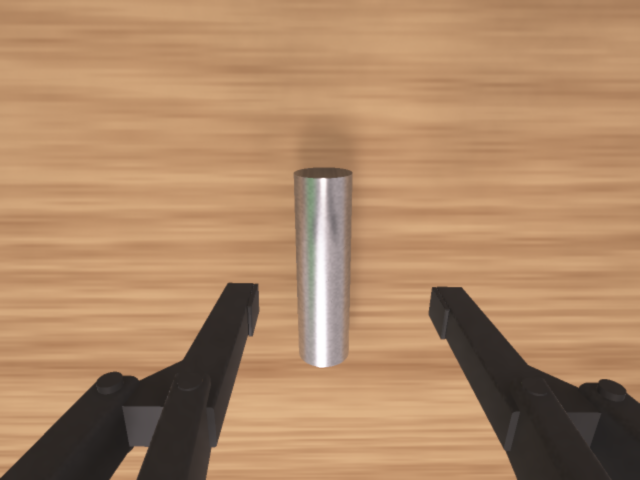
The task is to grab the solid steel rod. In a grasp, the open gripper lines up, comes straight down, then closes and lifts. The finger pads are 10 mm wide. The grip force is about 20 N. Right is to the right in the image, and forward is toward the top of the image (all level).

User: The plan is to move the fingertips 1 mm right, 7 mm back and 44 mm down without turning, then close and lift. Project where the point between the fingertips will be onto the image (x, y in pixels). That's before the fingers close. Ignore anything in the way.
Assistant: [339, 262]

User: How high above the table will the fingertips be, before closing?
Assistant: 4 mm

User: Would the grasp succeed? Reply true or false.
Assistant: true
